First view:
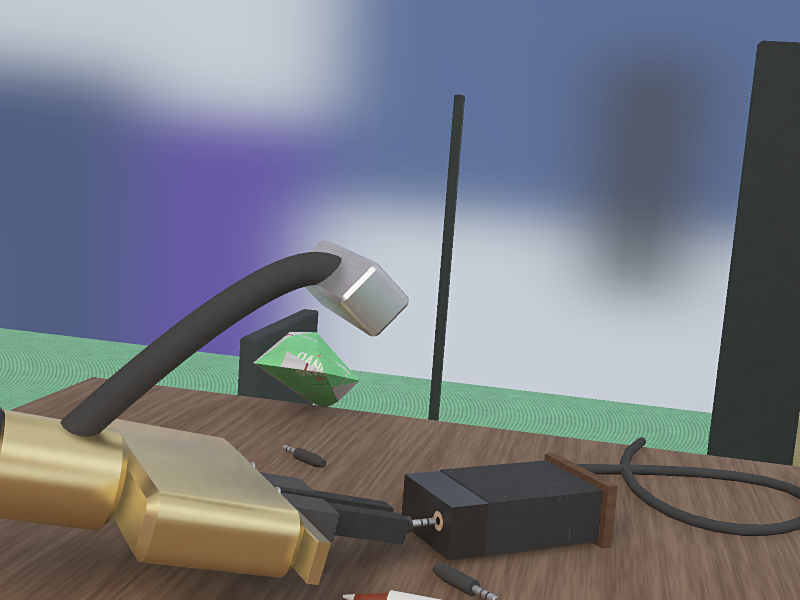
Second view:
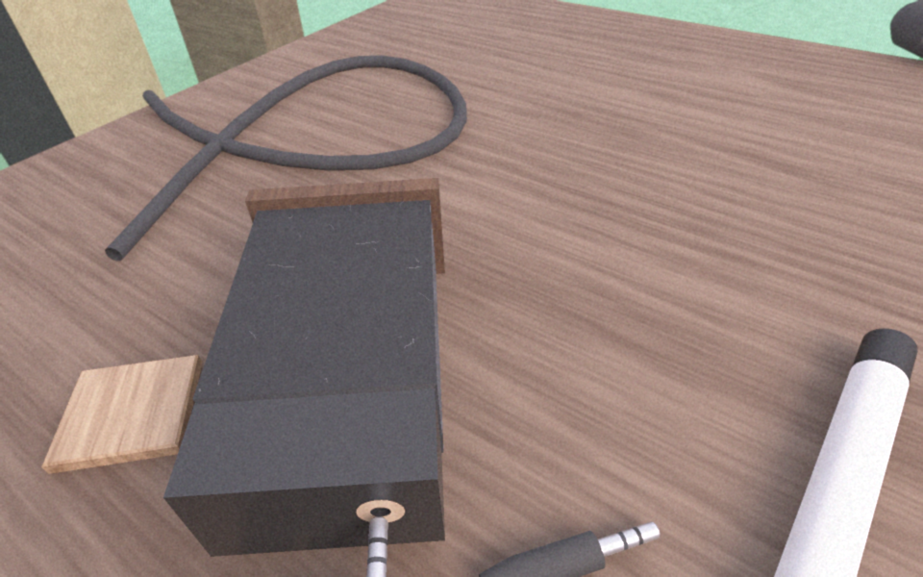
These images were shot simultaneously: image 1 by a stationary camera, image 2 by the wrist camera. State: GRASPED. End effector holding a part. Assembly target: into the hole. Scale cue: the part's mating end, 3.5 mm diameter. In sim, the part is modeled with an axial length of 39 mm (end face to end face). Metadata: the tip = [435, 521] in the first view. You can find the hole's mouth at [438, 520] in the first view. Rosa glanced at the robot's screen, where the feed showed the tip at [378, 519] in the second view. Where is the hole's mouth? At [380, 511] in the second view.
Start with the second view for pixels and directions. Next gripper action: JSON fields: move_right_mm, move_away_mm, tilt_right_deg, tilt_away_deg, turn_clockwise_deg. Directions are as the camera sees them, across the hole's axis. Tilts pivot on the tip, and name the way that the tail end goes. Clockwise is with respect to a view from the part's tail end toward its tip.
{"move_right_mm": 0.3, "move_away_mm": -0.1, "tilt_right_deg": 0, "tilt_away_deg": 0, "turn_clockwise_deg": 0}
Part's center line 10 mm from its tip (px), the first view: [416, 523]
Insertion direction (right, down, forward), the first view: [0.89, 0.00, 0.45]
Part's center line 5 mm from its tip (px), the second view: [377, 545]
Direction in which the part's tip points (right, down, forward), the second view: [-0.05, -0.68, 0.73]
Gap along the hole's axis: 1 mm
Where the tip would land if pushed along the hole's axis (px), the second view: [379, 511]
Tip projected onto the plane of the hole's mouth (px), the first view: [437, 520]
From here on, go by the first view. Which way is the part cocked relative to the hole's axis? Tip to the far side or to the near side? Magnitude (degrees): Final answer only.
0 degrees
